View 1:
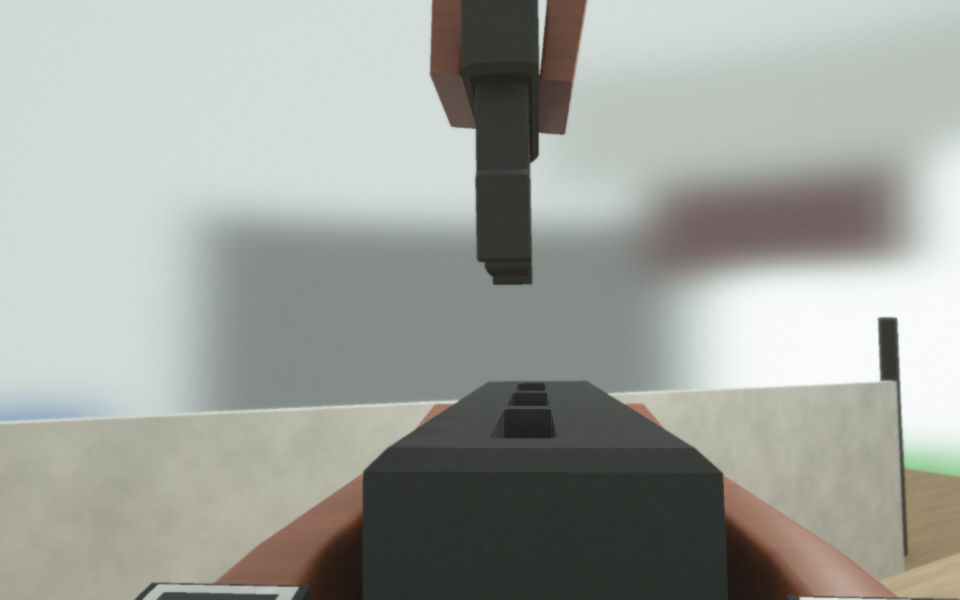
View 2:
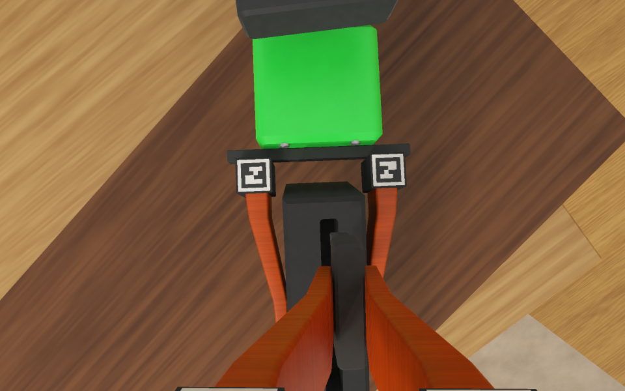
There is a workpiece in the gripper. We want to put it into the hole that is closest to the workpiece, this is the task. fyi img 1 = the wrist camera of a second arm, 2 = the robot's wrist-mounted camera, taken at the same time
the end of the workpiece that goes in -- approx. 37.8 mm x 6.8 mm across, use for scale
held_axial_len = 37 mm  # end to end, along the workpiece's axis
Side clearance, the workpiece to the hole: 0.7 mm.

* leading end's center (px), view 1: (509, 273)
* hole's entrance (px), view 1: (525, 420)
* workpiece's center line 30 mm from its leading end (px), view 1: (506, 79)
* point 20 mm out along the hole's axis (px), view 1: (523, 287)
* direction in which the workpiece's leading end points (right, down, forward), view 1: [0.01, 1.00, -0.08]
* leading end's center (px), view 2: (339, 273)
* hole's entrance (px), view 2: (330, 261)
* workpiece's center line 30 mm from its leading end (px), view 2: (348, 301)
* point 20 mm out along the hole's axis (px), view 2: (334, 275)
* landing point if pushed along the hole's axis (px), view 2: (334, 258)
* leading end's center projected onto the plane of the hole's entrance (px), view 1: (511, 421)

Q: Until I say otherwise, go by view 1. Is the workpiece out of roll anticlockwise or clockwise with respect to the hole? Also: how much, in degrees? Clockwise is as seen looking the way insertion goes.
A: 0°

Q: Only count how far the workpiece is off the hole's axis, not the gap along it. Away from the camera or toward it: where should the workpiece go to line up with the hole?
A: Away from it

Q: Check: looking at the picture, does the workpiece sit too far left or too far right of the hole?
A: Too far left

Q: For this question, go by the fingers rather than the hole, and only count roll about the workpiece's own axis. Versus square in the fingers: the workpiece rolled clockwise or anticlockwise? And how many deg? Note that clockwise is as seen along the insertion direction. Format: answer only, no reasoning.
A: 0°

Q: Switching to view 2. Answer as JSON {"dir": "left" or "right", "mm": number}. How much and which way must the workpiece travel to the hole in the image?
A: {"dir": "left", "mm": 2.3}

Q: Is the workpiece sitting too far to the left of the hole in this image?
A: No

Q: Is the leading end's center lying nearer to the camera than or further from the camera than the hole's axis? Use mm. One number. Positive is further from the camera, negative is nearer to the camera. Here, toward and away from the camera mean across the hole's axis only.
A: -0.6
